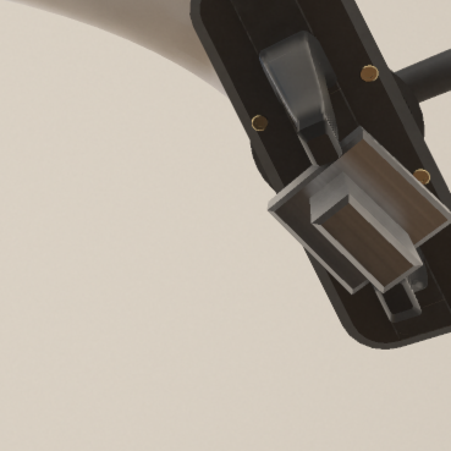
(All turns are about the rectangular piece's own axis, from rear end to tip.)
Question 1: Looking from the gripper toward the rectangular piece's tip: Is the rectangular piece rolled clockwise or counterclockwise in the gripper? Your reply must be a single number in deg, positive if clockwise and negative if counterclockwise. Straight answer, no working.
18.3
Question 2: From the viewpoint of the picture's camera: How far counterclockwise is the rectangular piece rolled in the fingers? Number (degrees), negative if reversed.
18.3
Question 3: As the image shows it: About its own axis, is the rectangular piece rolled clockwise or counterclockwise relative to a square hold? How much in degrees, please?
Counterclockwise, 18.3 degrees
